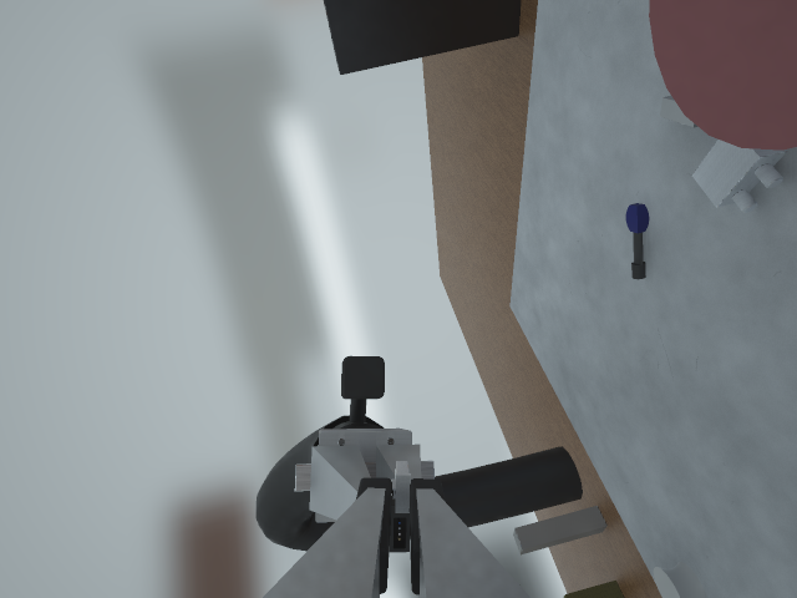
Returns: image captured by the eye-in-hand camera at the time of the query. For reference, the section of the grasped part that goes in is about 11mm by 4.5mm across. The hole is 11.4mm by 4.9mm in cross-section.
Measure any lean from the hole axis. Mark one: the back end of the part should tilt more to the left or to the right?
right
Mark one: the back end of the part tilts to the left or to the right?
left
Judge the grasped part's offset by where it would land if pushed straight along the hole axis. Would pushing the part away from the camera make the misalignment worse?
No
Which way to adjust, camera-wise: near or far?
Far.
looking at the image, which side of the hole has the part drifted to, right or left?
right
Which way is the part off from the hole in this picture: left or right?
right
